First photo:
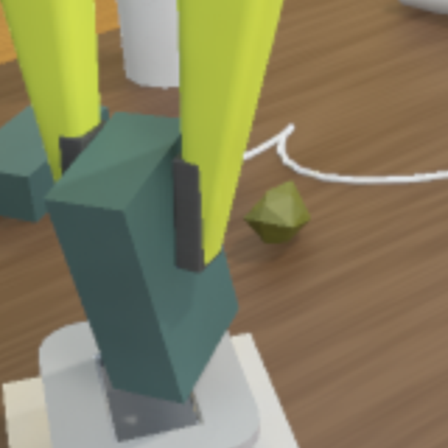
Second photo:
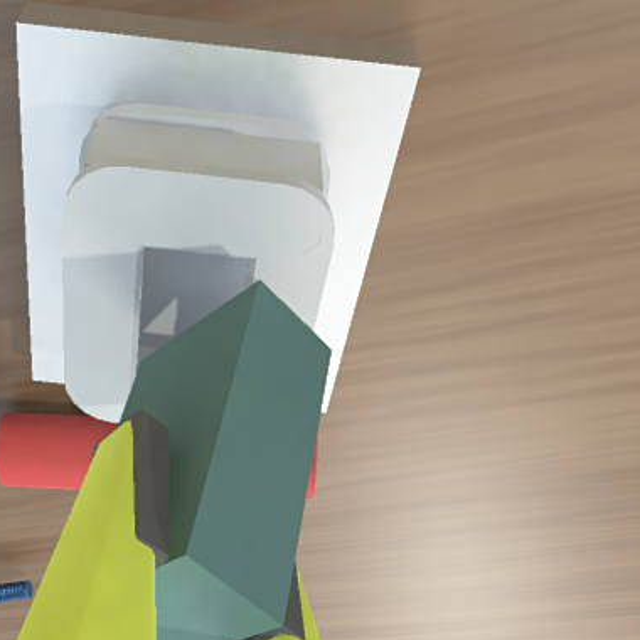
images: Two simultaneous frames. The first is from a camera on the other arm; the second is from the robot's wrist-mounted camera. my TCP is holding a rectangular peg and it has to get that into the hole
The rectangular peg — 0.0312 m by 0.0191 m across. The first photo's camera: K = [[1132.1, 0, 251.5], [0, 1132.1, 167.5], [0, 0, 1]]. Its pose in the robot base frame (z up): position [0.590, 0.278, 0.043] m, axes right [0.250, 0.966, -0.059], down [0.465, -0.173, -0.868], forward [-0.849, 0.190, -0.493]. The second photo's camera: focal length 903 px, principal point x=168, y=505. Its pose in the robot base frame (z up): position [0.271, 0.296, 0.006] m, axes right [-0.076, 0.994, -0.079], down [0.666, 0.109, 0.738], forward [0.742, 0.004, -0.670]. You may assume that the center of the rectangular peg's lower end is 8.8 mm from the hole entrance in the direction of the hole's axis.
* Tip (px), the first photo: x=177, y=347
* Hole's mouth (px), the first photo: x=146, y=387
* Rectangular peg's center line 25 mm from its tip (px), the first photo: x=154, y=271
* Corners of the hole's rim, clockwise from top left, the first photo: x=98, y=356, x=173, y=340, x=199, y=421, x=116, y=439
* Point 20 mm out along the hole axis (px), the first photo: x=137, y=320
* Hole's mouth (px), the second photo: x=188, y=327
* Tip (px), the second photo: x=233, y=355
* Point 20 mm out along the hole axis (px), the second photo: x=181, y=396
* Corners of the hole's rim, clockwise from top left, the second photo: x=143, y=250, x=250, y=262, x=228, y=395, x=134, y=384
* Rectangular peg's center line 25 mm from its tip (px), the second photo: x=205, y=455
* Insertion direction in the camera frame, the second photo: [0.08, -0.74, 0.67]
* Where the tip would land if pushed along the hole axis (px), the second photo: x=234, y=326
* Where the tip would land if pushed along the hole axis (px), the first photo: x=180, y=376
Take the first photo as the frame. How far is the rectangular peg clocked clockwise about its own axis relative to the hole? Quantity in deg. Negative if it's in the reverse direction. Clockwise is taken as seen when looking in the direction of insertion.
39
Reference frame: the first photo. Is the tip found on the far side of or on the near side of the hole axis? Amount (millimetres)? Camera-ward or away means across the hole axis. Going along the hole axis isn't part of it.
2 mm to the far side
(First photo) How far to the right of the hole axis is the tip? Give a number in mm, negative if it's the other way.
9
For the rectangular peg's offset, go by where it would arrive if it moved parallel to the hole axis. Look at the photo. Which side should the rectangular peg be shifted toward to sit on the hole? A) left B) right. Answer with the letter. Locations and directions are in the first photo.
A
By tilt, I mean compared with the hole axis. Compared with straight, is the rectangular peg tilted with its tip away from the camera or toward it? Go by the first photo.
It's tilted with its tip away from the camera.
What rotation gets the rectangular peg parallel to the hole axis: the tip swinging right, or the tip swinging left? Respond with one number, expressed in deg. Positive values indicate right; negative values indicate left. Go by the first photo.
-8
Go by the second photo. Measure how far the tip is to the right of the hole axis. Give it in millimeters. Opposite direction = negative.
9
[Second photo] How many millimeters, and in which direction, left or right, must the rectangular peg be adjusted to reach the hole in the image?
9 mm, left
